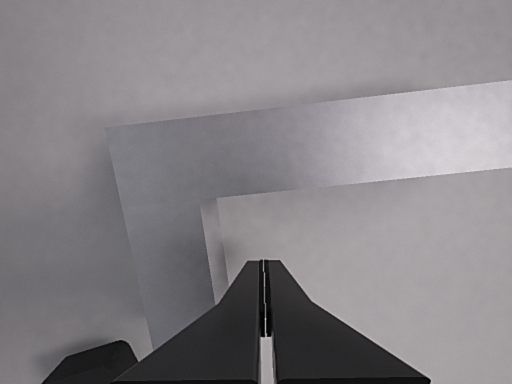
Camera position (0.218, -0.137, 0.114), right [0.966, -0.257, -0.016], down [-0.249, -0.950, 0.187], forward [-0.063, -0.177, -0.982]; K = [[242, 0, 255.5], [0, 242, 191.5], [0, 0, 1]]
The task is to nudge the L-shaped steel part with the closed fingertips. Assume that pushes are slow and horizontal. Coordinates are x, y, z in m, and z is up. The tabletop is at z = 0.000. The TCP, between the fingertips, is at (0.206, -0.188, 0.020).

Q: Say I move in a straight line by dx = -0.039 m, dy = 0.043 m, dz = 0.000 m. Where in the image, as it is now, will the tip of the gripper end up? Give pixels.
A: (143, 196)

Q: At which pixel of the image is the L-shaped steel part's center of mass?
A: (262, 192)

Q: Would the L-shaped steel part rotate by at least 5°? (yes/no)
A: yes

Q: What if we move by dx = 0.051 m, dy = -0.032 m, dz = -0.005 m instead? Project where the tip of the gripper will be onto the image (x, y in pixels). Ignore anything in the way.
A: (389, 302)

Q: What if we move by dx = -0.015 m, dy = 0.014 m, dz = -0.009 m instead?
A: (223, 241)

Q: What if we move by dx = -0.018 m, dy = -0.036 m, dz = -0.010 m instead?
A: (246, 334)
